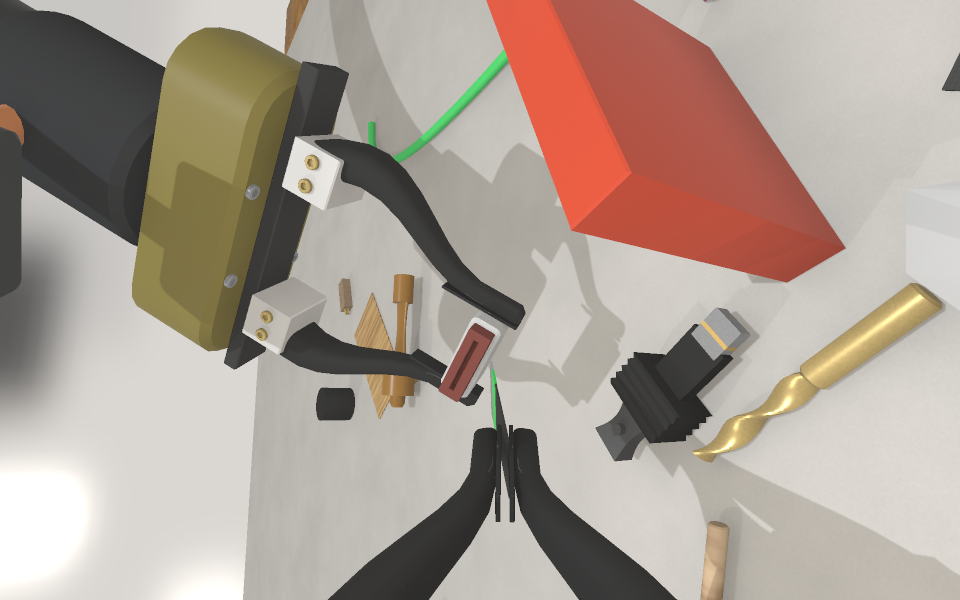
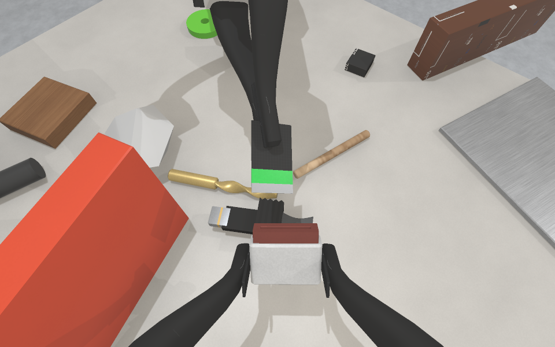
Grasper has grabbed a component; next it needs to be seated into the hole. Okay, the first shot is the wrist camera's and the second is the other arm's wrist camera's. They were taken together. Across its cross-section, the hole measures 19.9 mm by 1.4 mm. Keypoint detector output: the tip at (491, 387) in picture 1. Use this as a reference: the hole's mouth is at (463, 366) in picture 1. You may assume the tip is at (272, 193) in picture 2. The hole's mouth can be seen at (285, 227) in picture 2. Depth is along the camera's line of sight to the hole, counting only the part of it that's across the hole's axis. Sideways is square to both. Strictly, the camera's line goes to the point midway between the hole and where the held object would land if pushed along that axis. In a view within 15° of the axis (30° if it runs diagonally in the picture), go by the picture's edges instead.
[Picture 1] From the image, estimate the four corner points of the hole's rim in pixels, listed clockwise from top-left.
(474, 340), (478, 343), (452, 391), (449, 388)
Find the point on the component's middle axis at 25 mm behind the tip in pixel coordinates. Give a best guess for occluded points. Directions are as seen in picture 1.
(505, 451)
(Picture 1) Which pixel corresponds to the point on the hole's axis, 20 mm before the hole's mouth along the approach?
(438, 397)
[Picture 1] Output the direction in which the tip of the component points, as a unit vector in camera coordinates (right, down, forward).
[-0.11, -0.49, 0.87]
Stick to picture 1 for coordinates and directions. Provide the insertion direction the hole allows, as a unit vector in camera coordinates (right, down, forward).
[0.32, -0.31, 0.90]
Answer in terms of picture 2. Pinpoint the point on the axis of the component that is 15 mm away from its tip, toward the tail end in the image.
(272, 158)
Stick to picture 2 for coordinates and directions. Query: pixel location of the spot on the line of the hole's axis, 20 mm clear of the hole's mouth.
(285, 180)
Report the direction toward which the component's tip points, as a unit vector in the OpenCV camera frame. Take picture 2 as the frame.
[0.02, 0.99, -0.15]
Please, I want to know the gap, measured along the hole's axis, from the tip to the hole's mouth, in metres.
0.0103 m
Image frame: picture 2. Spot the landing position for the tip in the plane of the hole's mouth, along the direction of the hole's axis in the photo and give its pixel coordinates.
(273, 215)
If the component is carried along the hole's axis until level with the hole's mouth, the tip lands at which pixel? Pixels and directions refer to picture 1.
(501, 372)
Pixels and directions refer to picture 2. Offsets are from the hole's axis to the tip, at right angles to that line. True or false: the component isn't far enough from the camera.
False
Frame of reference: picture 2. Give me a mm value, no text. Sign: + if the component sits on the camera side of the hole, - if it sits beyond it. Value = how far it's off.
-11.4
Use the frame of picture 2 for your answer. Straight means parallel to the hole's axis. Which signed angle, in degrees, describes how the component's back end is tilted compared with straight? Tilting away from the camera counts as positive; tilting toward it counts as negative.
+27°
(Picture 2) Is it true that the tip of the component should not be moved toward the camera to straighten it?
Yes
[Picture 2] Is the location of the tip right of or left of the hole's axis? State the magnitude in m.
left, 0.0052 m
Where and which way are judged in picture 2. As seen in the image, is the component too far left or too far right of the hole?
Too far left
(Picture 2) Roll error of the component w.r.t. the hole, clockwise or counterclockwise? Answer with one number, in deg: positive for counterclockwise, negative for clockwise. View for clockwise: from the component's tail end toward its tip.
26
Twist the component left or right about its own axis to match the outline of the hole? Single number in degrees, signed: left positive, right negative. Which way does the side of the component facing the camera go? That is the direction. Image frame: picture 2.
26
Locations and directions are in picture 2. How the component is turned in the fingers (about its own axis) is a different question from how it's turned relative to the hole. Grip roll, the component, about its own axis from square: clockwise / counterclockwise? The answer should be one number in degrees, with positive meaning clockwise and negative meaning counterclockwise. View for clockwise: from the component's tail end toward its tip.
-1
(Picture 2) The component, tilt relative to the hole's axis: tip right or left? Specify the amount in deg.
0°
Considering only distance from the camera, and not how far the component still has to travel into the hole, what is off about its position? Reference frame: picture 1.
It is too close to the camera
